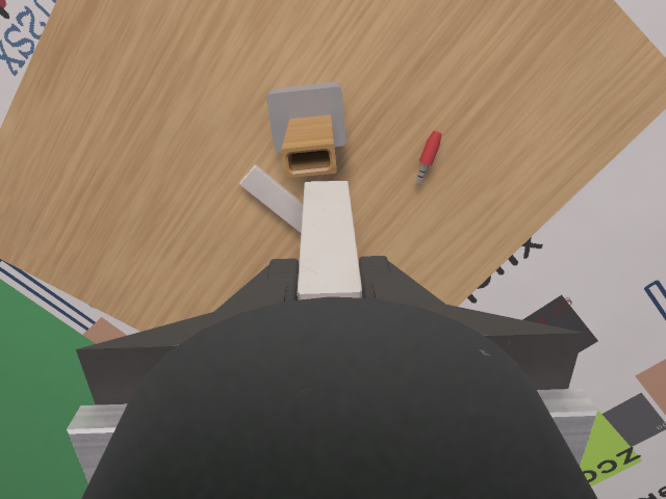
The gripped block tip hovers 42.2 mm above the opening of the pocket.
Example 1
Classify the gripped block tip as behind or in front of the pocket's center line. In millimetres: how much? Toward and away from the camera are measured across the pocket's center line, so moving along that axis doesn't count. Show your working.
Tip at (326, 187), pocket at (309, 161)
Gap along the axis ≈ 42.2 mm
Pushed straight in, it lands at (325, 156)
Its miss has a component of 5.8 px toward the viewer
Scale that way ≈ 2.09 px/mm
Offset = 5.8 / 2.09 = 2.8 mm
Answer: 2.8 mm in front
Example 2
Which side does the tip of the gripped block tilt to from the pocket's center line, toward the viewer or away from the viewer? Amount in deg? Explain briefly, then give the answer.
If it were straight, the gripped block would be seen about 20° from end-on
It's seen about 24° from end-on
Its tail end leans 24 - 20 = 4° away from the viewer, so its tip points toward the viewer
Answer: 4 deg toward
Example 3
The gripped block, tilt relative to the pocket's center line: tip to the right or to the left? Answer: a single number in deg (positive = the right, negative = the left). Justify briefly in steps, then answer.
Tip at (326, 187)
50 mm back along its center line: (328, 256)
If it were straight, that would be at (328, 246)
The difference has a component of 0.7 px to the right
At about 3.41 px/mm, that's 0.7 / 3.41 = 0.2 mm
Its tail end leans asin(0.2 / 50) = 0° that way
Answer: 0
